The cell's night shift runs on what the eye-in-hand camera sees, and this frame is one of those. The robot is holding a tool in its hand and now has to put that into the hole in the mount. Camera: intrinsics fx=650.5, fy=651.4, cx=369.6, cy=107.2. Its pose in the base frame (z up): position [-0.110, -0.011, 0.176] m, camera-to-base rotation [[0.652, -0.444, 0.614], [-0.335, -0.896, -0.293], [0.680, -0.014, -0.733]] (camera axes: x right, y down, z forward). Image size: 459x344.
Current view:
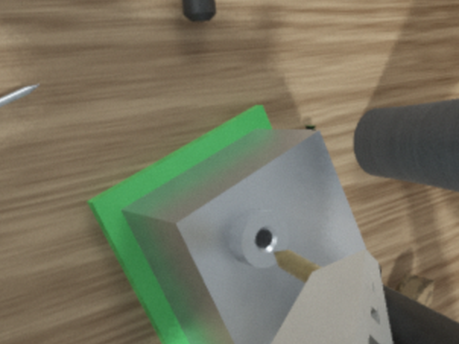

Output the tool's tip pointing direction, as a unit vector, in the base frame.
[0.21, -0.06, -0.98]
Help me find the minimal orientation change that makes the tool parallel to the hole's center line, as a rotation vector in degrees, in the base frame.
[3, 12, 0]
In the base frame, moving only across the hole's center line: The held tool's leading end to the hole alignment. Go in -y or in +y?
+y
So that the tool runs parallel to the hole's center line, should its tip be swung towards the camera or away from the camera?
Towards
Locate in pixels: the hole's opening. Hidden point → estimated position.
[266, 239]
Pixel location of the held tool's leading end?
[274, 253]
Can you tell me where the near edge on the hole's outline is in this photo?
[258, 237]
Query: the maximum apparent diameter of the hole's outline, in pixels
20 px
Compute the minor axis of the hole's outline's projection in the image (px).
16 px
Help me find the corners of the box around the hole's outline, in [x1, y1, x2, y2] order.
[257, 229, 274, 249]
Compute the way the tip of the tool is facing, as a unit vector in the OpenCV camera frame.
[-0.51, -0.03, 0.86]
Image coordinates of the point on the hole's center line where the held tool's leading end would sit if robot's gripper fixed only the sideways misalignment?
[281, 243]
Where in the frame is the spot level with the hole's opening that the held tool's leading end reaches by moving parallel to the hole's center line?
[259, 249]
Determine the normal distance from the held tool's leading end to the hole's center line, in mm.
2.8 mm
